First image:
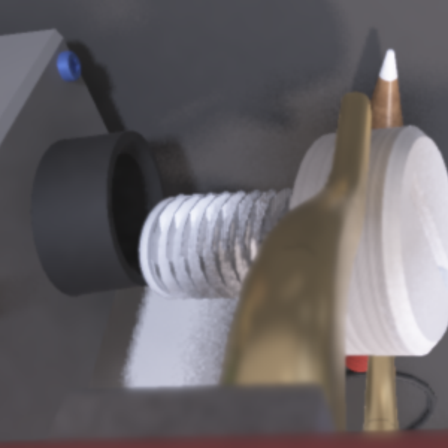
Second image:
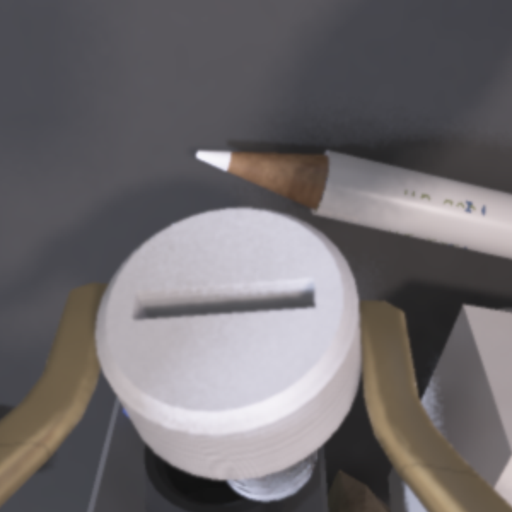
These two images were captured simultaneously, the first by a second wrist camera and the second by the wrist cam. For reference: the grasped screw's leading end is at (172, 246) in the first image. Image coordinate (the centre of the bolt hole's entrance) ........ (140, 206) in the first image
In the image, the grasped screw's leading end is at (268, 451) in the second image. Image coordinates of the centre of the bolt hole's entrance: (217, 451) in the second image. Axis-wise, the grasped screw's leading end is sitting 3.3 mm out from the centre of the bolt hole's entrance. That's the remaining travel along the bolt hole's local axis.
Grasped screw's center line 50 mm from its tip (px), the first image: (417, 236)
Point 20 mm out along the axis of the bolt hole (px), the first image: (247, 191)
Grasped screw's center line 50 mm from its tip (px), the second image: (226, 309)
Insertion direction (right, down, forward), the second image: [-0.08, 0.86, 0.50]
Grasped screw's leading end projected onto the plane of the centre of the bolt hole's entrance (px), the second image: (267, 462)
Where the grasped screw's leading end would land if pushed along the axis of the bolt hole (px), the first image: (155, 249)
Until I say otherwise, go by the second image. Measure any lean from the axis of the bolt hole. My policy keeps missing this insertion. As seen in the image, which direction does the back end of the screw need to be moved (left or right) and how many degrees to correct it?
Right, 10 degrees
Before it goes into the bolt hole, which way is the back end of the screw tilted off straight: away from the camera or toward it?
The back end is tilted 18° toward the camera.
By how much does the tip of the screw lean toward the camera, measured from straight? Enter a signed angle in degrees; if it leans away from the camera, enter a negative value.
-18°
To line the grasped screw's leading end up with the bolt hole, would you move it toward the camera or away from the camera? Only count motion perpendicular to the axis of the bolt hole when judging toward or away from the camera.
Away
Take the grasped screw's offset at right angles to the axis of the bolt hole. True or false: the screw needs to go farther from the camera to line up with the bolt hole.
True
